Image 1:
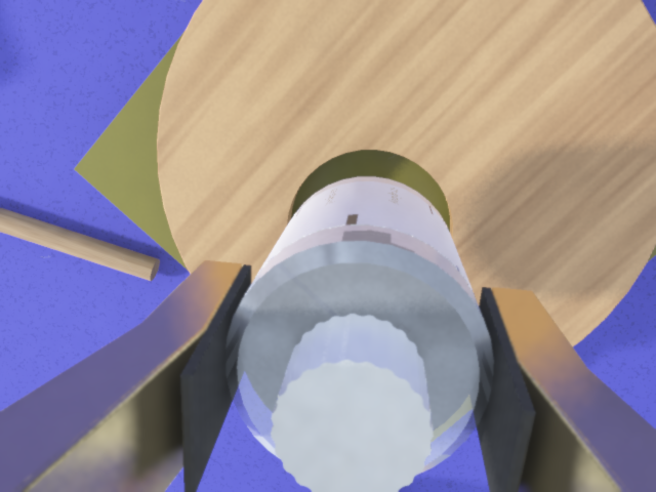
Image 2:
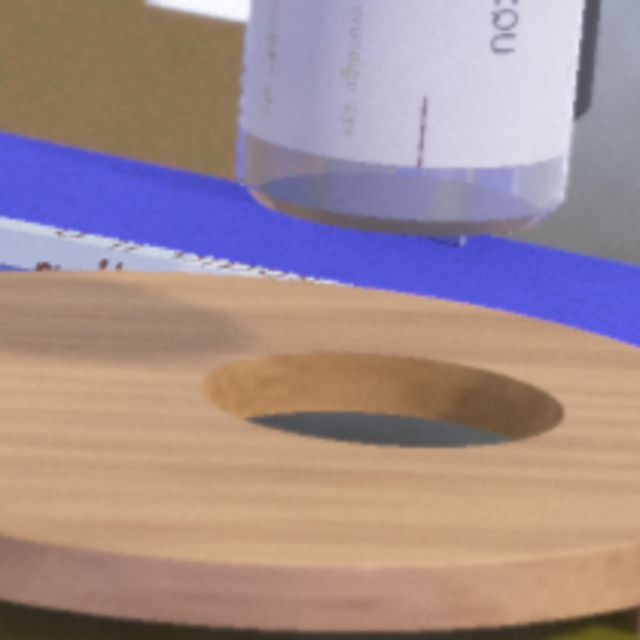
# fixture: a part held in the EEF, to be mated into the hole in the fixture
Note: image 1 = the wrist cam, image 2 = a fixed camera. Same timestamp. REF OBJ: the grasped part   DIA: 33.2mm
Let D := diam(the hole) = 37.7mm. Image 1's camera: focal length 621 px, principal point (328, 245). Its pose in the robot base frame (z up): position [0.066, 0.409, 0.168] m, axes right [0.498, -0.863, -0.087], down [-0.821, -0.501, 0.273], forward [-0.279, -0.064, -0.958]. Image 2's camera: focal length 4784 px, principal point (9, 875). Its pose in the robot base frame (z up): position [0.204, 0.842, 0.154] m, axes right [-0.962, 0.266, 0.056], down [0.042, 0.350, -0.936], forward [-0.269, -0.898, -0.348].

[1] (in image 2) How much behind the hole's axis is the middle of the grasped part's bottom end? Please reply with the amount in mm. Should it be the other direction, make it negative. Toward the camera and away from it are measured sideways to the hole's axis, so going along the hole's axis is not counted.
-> 0.0

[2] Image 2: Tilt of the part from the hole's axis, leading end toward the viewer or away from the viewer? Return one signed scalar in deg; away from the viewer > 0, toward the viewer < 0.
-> 0

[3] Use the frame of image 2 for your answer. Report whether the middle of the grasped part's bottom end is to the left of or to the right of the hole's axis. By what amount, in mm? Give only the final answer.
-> 0.1 mm left

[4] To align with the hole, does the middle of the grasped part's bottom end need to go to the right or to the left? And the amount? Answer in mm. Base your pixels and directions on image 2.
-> 0.1 mm right

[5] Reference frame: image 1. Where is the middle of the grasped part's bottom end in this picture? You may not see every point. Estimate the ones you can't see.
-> (367, 258)

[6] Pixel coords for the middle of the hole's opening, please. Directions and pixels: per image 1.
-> (369, 232)

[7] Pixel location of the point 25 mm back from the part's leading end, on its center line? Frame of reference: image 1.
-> (362, 305)

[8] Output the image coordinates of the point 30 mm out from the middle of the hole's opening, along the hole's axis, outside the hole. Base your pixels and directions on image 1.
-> (365, 274)

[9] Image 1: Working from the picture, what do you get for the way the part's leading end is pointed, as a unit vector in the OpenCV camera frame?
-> [0.09, -0.27, 0.96]

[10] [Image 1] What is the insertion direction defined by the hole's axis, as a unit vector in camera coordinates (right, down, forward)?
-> [0.09, -0.27, 0.96]

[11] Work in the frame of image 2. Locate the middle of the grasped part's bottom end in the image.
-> (397, 203)

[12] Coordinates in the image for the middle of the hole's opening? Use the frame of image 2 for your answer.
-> (381, 398)

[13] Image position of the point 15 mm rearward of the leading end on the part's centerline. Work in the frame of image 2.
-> (410, 56)

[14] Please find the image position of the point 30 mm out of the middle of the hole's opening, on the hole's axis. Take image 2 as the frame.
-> (406, 109)

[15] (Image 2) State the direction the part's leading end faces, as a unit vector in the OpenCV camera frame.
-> [-0.06, 0.94, 0.35]

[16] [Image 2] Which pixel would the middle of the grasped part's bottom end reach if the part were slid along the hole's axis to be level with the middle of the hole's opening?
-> (380, 398)

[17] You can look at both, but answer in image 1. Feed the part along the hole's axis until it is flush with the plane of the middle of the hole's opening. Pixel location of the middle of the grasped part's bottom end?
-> (369, 232)
